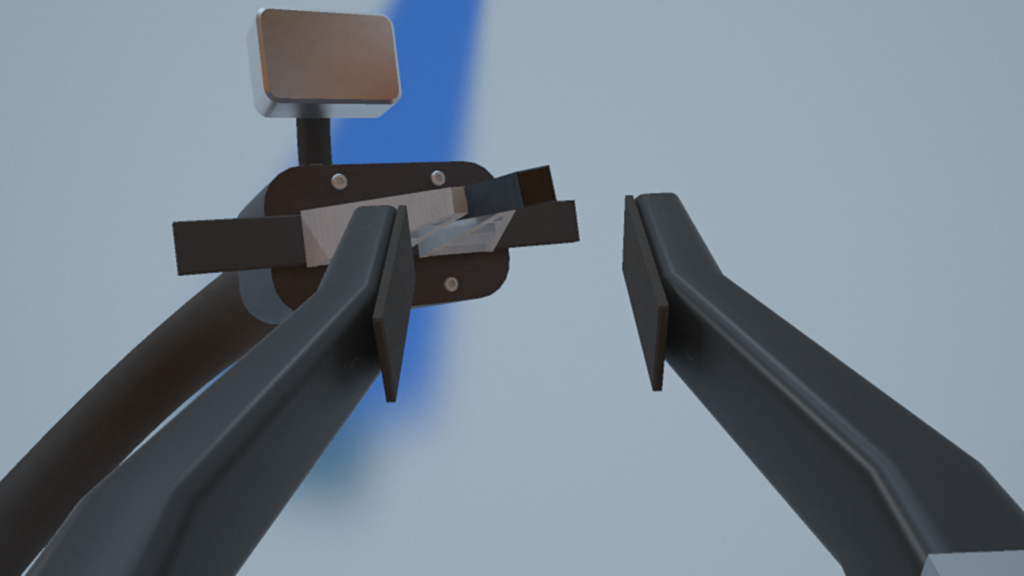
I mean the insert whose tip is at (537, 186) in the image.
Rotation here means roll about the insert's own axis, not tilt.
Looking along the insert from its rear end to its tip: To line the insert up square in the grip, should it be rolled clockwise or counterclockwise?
Counterclockwise
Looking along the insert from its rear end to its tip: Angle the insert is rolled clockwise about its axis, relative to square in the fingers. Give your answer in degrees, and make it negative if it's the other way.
8
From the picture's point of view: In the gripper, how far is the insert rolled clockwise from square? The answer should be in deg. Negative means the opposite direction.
-8
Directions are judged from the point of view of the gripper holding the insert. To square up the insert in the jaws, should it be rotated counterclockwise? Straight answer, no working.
Yes
